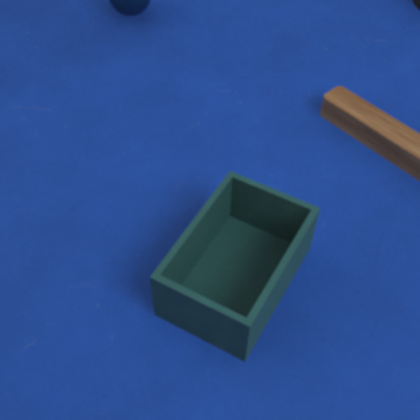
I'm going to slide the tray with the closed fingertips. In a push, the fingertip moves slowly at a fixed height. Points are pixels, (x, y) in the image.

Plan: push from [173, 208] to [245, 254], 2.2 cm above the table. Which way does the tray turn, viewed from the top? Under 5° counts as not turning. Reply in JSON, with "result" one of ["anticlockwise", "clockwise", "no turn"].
{"result": "clockwise"}
